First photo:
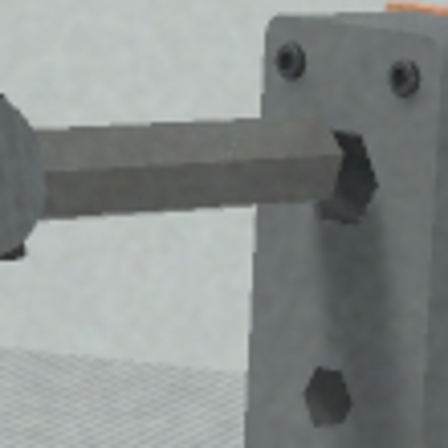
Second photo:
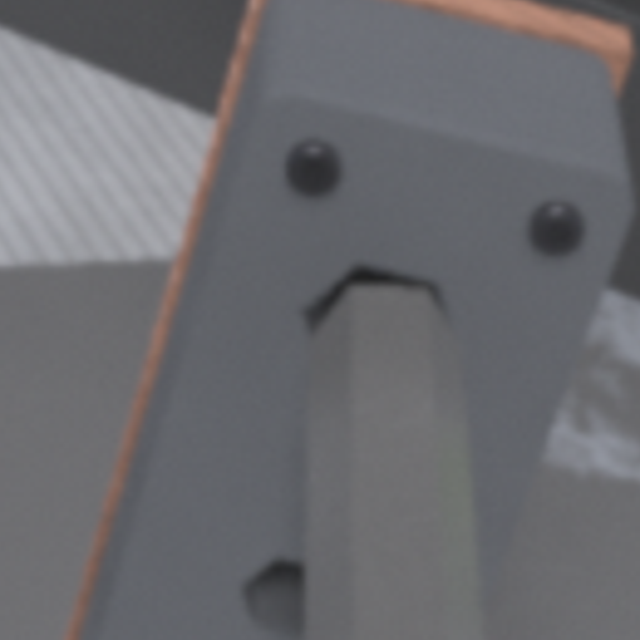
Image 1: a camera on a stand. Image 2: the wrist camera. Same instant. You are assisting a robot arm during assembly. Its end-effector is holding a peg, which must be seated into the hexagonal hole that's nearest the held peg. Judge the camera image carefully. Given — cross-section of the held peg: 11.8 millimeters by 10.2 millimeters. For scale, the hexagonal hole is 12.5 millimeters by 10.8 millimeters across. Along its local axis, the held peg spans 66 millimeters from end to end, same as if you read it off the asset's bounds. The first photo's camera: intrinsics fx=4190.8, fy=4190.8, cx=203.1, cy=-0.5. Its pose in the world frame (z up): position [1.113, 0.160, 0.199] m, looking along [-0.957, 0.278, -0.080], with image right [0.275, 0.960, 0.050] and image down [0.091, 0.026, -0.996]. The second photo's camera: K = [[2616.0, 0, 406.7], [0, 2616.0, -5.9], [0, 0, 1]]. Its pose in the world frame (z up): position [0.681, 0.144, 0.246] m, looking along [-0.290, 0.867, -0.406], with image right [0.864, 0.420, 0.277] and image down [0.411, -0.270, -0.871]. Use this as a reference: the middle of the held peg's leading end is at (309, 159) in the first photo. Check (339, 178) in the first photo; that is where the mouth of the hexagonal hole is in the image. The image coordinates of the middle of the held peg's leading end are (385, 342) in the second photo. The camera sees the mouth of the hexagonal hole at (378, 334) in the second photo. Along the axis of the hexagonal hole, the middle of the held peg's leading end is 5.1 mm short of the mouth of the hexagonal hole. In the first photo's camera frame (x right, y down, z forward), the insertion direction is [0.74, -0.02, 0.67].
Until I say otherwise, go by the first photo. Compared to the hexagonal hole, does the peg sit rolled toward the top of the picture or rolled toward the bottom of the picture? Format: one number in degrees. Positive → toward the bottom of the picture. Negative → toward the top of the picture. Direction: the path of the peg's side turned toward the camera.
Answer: -13
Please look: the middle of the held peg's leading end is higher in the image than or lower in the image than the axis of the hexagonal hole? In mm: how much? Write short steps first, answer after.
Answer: Leading end at (309, 159), hexagonal hole at (339, 178)
Gap along the axis ≈ 5.1 mm
Pushed straight in, it lands at (339, 157)
Its miss has a component of 21.3 px toward the top of the picture
Scale that way ≈ 8.2 px/mm
Offset = 21.3 / 8.2 = 2.6 mm
Answer: 2.6 mm higher
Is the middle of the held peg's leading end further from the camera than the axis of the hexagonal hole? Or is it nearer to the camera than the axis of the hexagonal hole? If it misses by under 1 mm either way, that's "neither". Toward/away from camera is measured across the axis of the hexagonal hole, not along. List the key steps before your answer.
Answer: The first photo: leading end at (309, 159), hexagonal hole at (339, 178)
The second photo: leading end at (385, 342), hexagonal hole at (378, 334)
Let g be the gap along the axis, d the offset away from the first photo's camera, and s the offset downward in the first photo
s ≈ -2.6 mm
In the first photo it looks 3.5 mm out along the axis: 0.72 g + 0.7 d = 3.5
In the second photo it looks 0.5 mm across the axis (right is positive): -0.99 d - 0.11 s = 0.5
Solving: g = 5.1 mm, d = -0.2 mm
Answer: neither
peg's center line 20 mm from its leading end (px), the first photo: (189, 166)
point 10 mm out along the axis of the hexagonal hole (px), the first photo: (279, 182)
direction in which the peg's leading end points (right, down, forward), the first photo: [0.73, -0.02, 0.69]
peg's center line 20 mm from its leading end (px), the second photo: (389, 495)
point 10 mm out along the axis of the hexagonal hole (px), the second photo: (377, 405)
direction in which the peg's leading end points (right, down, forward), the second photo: [-0.02, -0.43, 0.90]
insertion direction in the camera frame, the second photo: [-0.01, -0.42, 0.91]
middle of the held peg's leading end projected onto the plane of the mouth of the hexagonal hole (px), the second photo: (385, 307)
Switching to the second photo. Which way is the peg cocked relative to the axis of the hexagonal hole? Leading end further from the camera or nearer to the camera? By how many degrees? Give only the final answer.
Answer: 0°
